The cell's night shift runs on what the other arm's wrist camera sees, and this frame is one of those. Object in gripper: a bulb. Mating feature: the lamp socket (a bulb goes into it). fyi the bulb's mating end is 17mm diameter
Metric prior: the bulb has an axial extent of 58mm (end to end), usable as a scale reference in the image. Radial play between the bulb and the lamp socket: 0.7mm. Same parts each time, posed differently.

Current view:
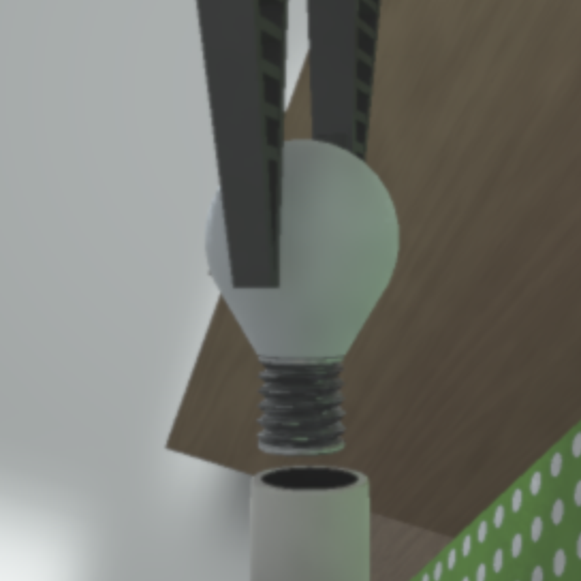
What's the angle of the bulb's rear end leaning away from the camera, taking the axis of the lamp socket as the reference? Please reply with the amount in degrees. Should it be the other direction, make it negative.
0
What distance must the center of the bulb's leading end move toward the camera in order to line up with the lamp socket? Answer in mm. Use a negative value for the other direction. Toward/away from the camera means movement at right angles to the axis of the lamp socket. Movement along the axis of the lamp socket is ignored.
0.6
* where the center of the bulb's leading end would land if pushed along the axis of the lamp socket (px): (301, 477)
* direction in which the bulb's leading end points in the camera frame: [0.00, 0.98, -0.20]

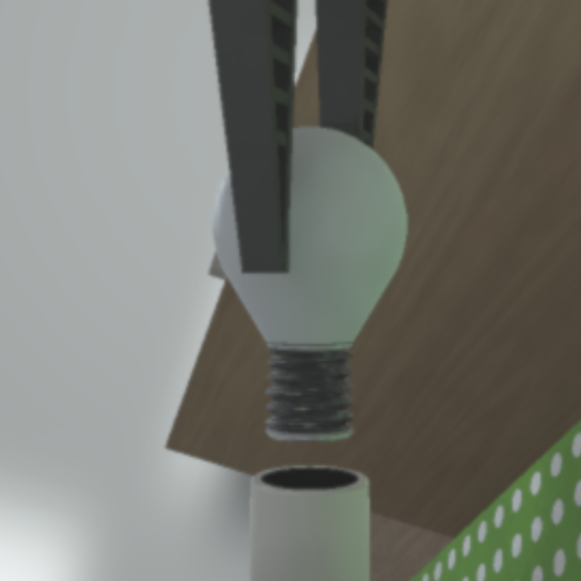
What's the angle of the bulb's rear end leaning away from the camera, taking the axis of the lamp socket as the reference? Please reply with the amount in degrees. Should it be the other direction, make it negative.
0
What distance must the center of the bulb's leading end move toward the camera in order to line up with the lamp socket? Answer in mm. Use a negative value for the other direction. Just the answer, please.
0.0
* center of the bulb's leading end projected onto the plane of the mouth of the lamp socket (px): (309, 478)
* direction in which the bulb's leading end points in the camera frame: [0.00, 0.98, -0.20]

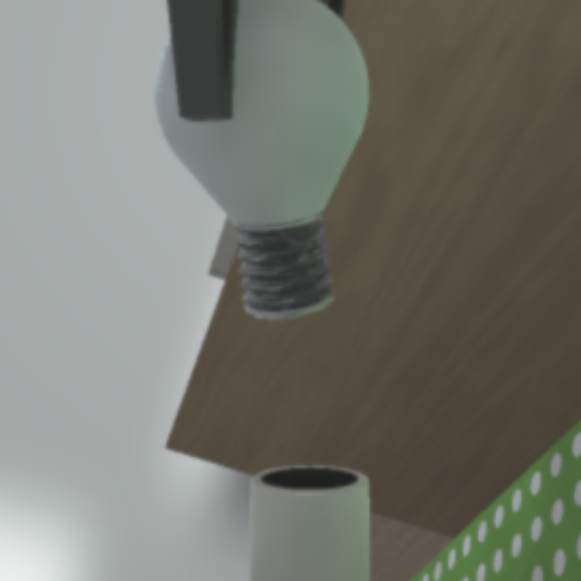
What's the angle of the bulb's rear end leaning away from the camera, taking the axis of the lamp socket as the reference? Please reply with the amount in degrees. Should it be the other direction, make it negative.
-16
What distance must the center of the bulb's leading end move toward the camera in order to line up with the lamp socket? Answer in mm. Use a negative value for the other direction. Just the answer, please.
-9.4
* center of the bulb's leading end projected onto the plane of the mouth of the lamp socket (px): (288, 490)
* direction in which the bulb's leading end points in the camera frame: [0.12, 0.99, 0.09]
